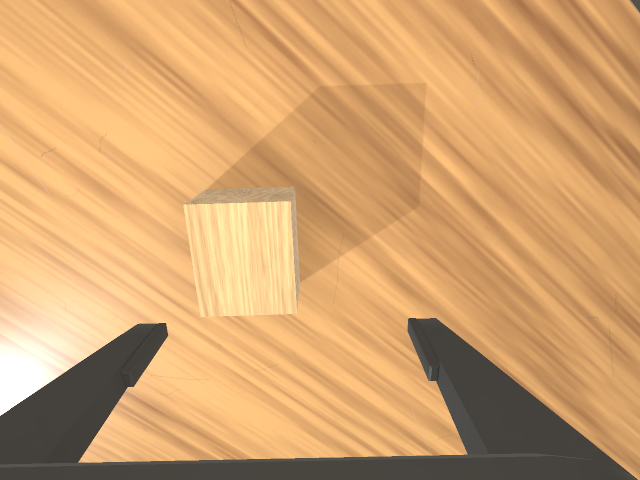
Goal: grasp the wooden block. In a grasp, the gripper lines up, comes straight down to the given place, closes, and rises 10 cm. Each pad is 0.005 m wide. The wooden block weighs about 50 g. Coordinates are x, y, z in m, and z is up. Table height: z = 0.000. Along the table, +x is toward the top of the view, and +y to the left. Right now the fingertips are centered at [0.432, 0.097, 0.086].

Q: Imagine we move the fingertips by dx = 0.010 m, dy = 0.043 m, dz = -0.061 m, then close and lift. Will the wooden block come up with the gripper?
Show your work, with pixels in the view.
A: Open fingertips: [121, 238] and [284, 235]
Their height above the table: 0.025 m
Way in: a finger hits the wooden block at [287, 236].
Answer: No.
